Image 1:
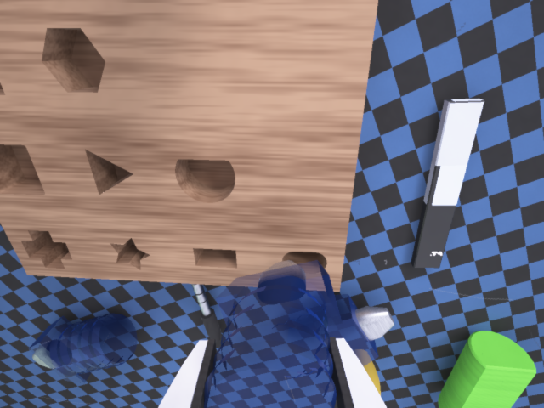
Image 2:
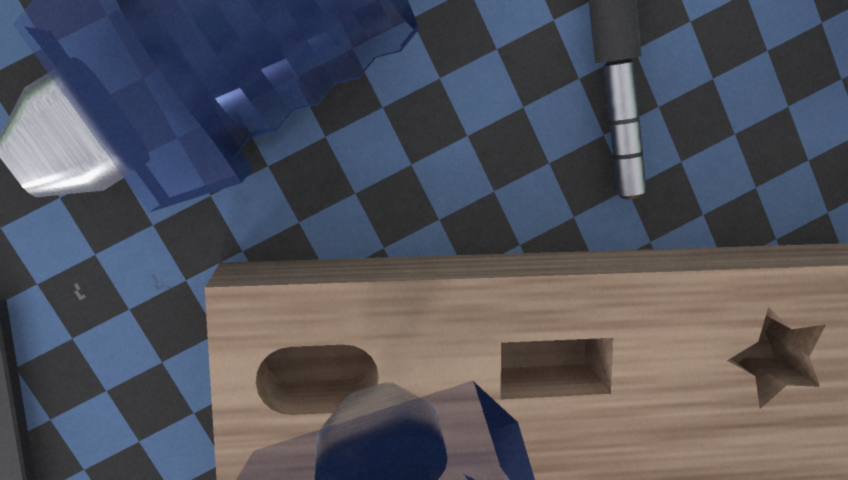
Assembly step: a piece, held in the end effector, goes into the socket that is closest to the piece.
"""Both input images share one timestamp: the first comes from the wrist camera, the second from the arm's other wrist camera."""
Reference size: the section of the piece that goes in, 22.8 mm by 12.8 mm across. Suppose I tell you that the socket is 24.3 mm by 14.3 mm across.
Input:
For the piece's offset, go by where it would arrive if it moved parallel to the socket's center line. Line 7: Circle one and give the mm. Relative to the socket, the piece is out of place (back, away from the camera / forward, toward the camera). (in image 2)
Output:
Back, away from the camera, 2 mm

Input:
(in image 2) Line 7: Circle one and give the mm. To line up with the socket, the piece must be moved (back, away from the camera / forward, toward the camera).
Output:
Forward, toward the camera, 2 mm

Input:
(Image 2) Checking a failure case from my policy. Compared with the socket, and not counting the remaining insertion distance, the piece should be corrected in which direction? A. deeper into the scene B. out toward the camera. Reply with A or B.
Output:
B

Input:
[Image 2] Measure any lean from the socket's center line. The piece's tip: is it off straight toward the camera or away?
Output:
Toward, by 10°.

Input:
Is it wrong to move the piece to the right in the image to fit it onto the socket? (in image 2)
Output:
Yes

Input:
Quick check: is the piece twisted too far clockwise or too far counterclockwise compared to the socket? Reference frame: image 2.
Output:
counterclockwise

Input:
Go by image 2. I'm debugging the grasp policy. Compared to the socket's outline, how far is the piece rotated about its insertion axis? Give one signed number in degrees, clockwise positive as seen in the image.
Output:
-17°

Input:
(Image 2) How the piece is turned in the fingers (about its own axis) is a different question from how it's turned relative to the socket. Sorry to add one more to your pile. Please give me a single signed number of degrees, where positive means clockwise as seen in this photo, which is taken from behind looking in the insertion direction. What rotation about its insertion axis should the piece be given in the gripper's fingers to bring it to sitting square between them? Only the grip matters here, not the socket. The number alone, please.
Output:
17
